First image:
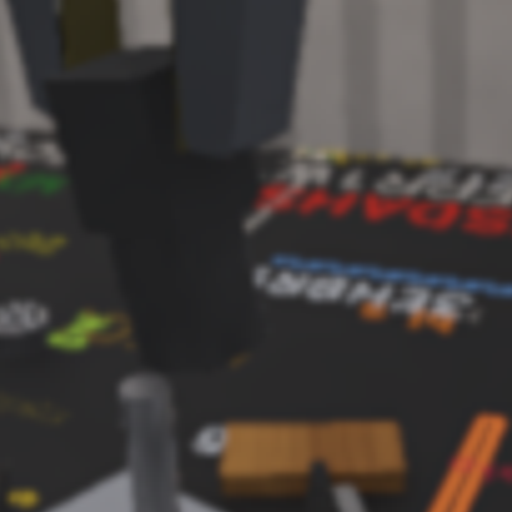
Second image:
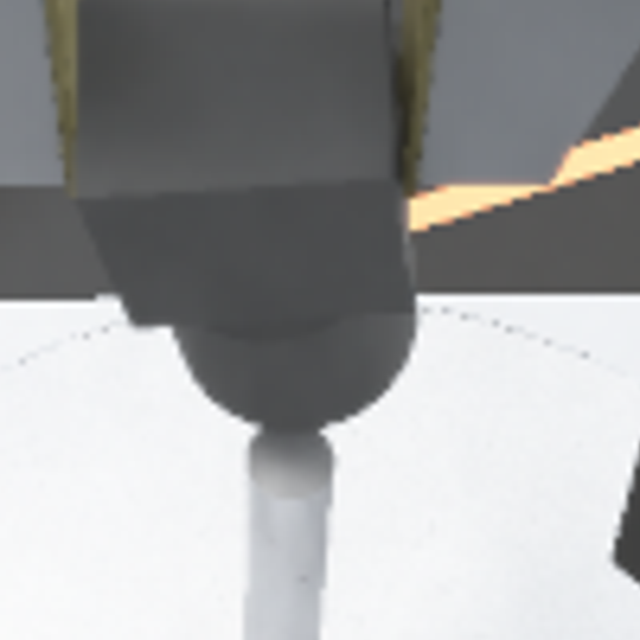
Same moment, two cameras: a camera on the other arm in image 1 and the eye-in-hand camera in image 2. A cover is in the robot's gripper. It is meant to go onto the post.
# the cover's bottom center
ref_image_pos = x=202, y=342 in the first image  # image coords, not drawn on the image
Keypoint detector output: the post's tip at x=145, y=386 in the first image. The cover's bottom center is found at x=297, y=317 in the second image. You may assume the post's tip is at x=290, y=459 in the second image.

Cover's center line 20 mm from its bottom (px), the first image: x=169, y=206
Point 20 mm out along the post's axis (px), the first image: x=132, y=245
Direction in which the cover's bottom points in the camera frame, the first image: [0.23, 0.90, 0.37]
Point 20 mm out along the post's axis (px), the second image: x=295, y=334
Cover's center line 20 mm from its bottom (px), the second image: x=267, y=207
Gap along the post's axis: 2.8 mm
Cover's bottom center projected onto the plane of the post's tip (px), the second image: x=296, y=334
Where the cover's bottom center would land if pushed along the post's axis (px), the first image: x=203, y=360
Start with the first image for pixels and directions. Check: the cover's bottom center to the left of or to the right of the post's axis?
Right
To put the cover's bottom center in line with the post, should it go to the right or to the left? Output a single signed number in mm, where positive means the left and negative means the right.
8.0
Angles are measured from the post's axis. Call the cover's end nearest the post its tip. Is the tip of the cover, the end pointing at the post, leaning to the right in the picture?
Yes
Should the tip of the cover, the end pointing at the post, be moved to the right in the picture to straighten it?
No
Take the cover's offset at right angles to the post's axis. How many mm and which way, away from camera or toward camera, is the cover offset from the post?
6.3 mm away from the camera.
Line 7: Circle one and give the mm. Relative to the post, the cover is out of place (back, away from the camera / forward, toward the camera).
Back, away from the camera, 6.3 mm
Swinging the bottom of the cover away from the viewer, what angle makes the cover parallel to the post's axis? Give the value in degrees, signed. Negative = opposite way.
1
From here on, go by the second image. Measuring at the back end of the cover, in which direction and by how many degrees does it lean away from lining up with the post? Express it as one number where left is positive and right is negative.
+7°
